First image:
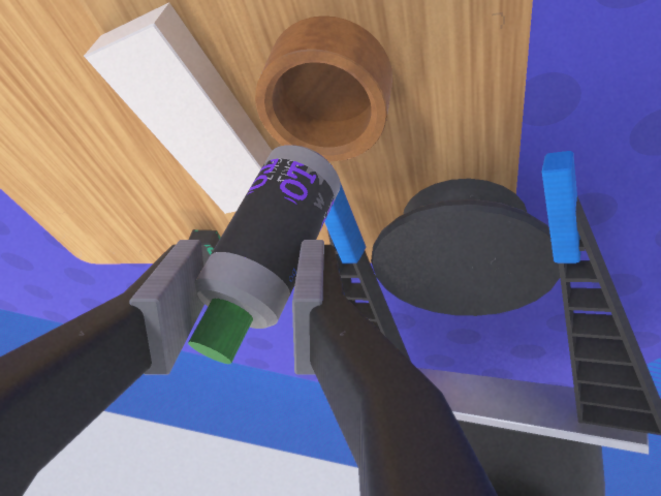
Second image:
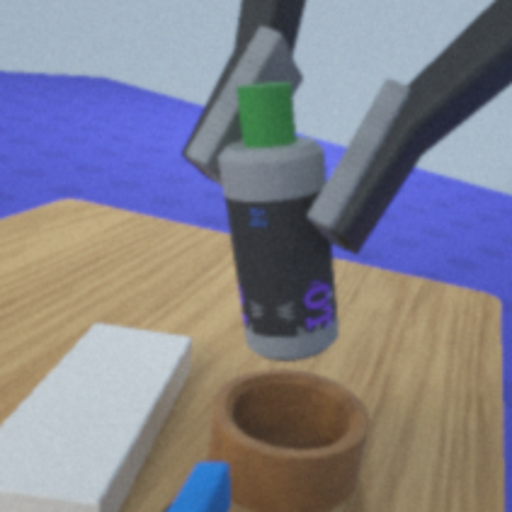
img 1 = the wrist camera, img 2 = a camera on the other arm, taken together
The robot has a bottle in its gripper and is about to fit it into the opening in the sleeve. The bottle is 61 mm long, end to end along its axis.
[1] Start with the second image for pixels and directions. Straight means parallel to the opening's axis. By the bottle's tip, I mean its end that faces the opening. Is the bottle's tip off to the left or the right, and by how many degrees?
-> The right, 13.0°
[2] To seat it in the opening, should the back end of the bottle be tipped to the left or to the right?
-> right
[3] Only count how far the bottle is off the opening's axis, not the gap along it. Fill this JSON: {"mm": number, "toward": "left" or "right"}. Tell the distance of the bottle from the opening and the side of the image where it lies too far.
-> {"mm": 2.1, "toward": "left"}
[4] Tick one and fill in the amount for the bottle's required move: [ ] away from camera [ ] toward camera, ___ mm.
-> Away from camera, 3.7 mm
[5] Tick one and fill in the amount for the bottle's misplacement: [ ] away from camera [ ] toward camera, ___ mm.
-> Toward camera, 3.7 mm
